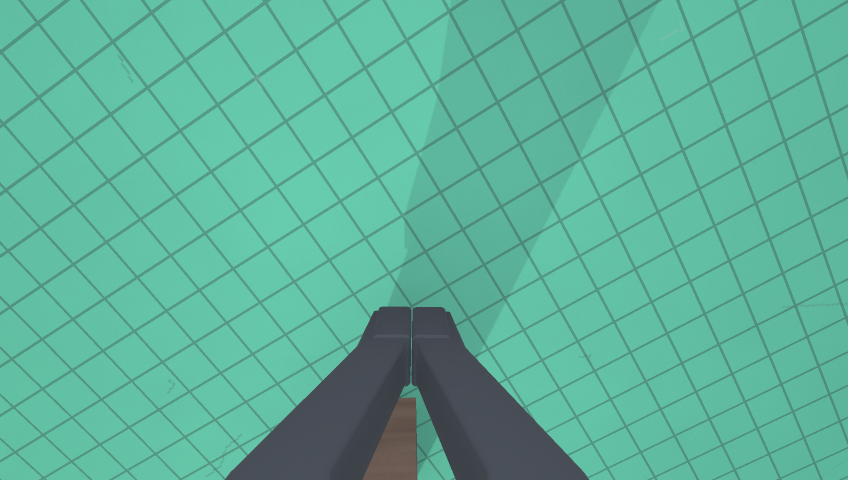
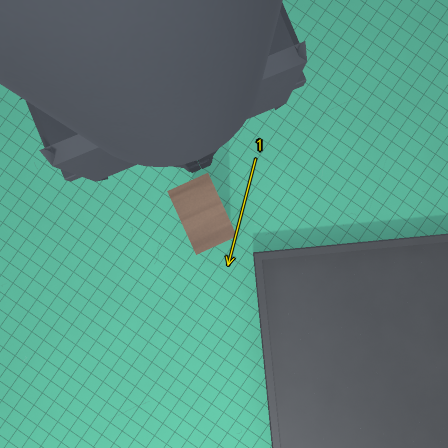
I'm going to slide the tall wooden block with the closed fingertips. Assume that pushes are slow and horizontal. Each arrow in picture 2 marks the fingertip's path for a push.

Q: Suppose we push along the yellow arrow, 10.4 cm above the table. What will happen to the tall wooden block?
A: It starts to tip over.
